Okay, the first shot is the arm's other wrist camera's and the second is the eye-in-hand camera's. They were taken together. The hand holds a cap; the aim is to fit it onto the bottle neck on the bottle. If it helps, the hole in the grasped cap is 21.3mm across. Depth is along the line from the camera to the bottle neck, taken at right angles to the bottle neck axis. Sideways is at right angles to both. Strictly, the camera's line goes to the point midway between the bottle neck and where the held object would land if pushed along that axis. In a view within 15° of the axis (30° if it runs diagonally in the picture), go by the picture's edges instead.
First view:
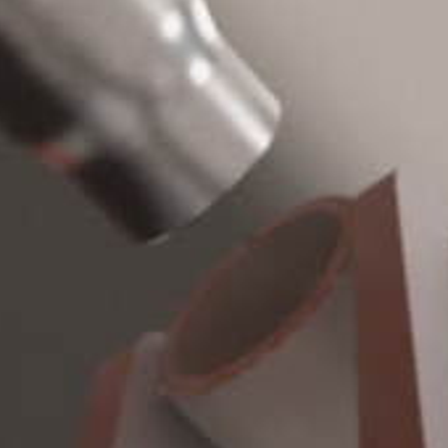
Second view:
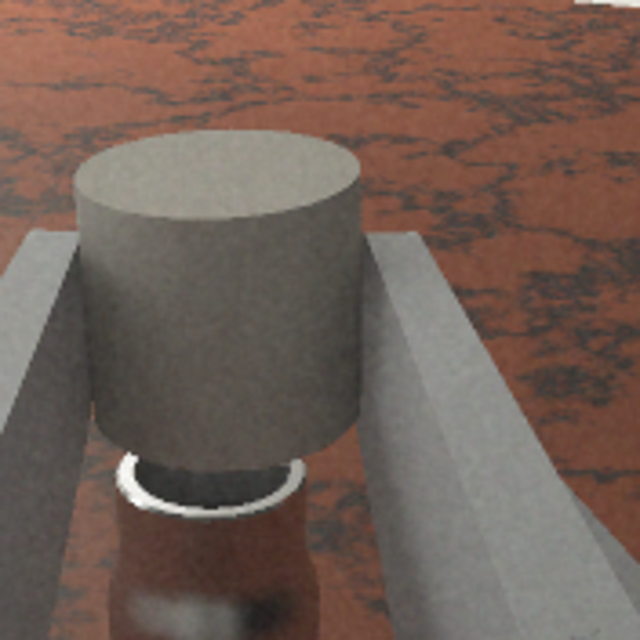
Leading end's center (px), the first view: [255, 290]
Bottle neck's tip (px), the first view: [202, 171]
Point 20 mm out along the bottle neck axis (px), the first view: [328, 309]
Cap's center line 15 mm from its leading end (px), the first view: [354, 392]
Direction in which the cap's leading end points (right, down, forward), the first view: [-0.64, -0.71, -0.30]
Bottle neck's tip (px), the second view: [211, 469]
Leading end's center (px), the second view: [227, 405]
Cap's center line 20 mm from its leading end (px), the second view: [218, 214]
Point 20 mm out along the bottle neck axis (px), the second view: [208, 294]
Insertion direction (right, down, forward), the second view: [0.01, 0.99, 0.15]
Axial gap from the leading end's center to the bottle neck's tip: 10.7 mm
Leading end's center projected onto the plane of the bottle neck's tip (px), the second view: [228, 499]
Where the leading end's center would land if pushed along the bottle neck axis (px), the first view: [183, 213]
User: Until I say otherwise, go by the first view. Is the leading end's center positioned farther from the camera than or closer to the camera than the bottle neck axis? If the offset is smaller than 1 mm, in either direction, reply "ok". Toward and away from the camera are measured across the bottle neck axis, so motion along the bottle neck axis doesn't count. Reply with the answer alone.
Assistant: Closer
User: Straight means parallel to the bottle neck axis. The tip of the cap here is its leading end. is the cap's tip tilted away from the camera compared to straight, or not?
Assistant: yes
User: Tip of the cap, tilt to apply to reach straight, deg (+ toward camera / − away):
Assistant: 2°
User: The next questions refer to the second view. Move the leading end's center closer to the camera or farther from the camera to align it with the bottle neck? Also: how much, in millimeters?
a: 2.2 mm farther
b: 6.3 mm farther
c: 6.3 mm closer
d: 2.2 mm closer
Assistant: b
